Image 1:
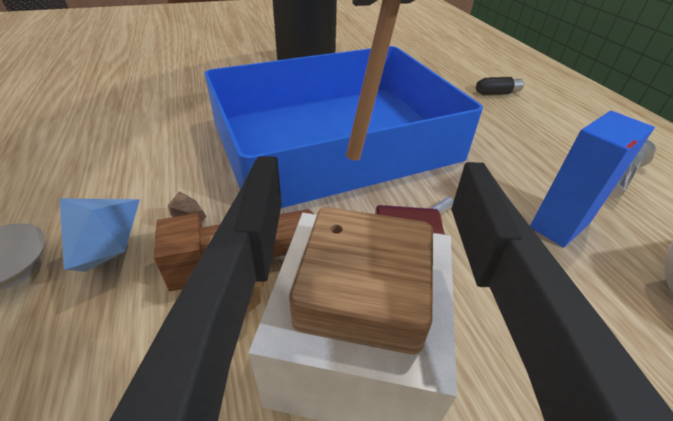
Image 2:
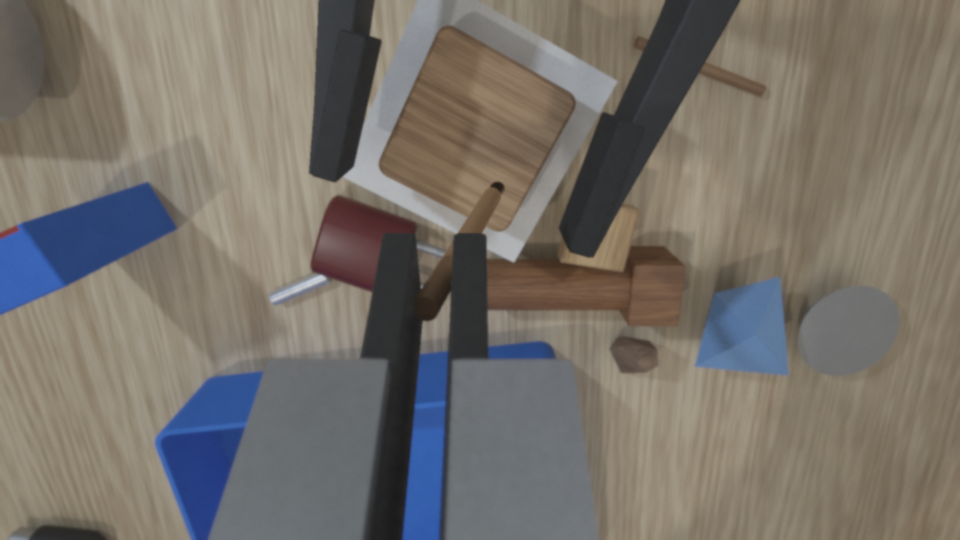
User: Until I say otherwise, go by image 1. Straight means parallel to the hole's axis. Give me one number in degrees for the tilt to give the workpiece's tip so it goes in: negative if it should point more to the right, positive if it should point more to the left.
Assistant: -9°

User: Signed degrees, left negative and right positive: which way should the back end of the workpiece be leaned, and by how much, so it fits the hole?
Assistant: -9°

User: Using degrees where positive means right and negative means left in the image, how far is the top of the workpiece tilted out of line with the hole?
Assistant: 9°

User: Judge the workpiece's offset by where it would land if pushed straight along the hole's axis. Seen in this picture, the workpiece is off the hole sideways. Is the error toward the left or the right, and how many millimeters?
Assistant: Toward the right, 4.5 mm

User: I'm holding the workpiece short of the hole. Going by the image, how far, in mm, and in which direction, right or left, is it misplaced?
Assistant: 4.5 mm, right

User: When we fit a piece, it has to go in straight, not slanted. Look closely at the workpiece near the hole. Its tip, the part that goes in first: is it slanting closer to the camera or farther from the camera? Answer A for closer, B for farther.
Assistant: A

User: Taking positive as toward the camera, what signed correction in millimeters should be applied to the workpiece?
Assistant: -4.4 mm

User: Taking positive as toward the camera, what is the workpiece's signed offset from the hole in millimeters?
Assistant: +4.4 mm
